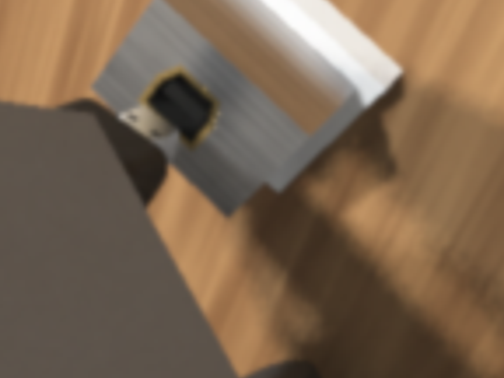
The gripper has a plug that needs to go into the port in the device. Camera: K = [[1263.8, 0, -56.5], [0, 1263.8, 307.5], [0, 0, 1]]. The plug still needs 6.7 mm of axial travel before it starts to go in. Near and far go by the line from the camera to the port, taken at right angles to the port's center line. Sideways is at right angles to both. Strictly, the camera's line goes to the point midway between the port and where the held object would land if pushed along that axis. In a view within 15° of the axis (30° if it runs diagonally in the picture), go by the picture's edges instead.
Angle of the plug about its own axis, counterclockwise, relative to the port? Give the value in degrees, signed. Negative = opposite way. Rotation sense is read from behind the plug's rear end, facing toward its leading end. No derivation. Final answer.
11

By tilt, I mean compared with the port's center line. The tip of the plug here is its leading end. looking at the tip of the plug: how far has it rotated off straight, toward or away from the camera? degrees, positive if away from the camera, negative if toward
+19°

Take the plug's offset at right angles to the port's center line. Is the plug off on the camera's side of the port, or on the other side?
the other side

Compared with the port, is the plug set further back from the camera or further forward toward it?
Further back
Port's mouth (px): (182, 105)
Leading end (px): (147, 141)
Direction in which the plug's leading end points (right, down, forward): [0.53, -0.29, 0.80]
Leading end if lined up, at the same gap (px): (154, 129)
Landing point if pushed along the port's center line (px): (175, 117)
